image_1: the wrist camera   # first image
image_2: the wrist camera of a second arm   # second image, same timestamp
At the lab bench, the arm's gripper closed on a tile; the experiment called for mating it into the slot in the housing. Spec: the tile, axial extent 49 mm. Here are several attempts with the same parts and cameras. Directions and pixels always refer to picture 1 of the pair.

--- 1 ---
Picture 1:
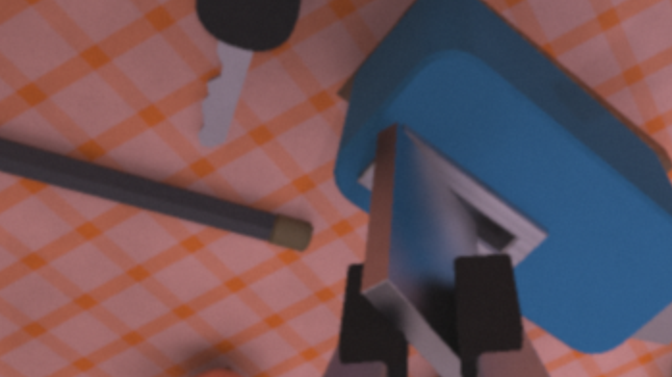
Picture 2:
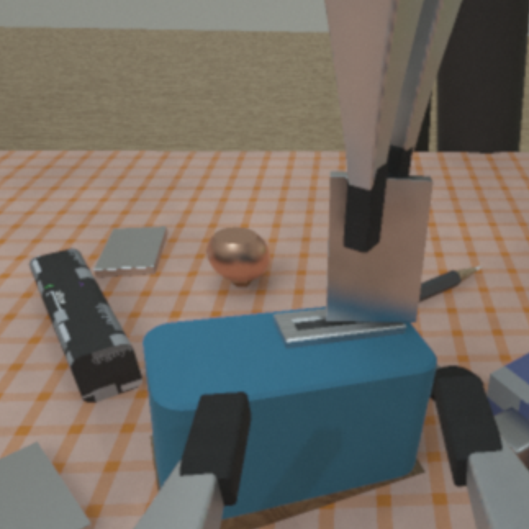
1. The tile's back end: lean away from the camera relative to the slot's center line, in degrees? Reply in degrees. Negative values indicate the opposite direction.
+3
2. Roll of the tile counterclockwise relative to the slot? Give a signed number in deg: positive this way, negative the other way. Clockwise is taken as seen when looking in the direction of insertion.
-17
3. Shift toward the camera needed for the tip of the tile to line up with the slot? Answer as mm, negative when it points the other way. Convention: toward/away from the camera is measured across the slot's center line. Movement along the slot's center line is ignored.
-8.3
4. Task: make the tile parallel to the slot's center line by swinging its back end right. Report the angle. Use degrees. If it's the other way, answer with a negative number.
0

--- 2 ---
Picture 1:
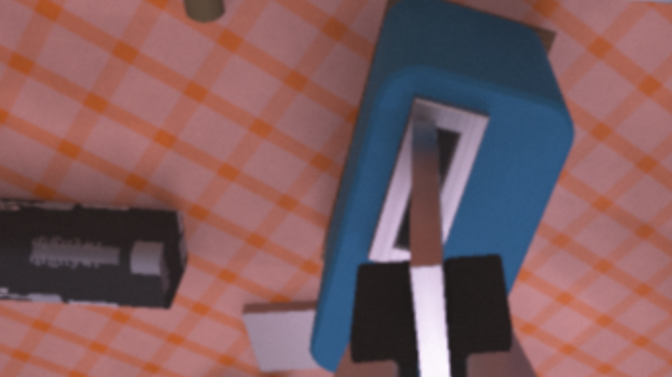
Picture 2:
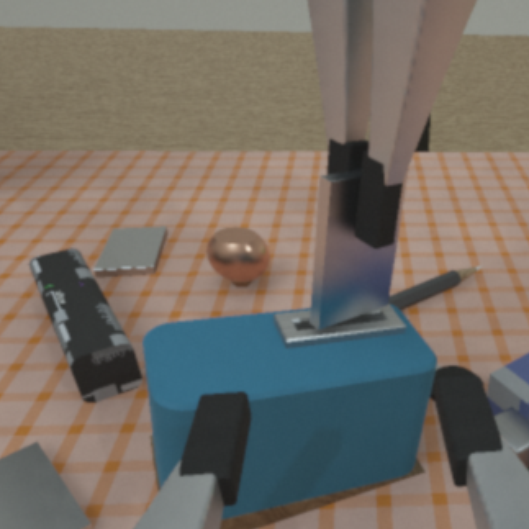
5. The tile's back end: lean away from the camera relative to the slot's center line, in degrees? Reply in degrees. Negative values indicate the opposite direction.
0
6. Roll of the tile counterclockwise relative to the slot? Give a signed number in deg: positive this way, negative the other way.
+19
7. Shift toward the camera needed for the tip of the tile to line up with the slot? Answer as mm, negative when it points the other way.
-3.1
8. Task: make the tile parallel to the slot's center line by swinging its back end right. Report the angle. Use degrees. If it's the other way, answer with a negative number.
0

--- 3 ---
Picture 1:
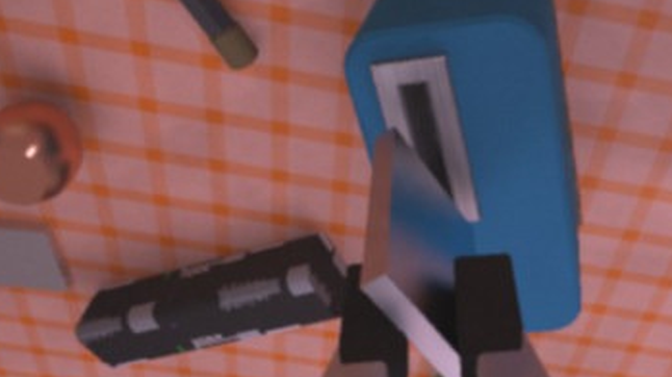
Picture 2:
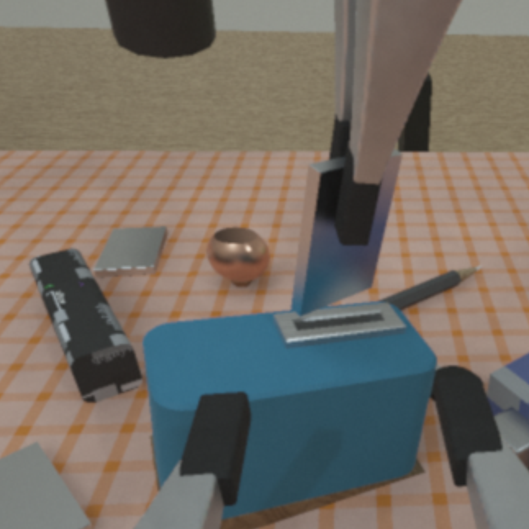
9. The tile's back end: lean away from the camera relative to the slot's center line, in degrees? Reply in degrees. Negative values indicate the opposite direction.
-4
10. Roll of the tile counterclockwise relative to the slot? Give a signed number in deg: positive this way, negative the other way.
+21
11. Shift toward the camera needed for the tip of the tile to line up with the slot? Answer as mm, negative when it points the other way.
+3.2
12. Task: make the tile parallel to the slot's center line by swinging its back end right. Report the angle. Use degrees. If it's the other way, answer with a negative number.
-8
